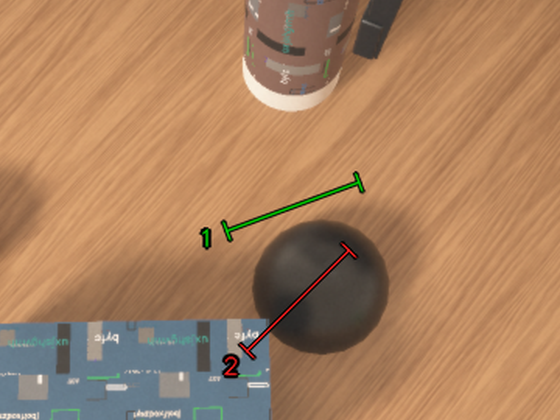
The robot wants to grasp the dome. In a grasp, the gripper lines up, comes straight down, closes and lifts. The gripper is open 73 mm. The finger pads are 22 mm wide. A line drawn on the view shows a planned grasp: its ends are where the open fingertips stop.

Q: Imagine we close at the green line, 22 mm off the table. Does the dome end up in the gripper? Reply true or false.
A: false
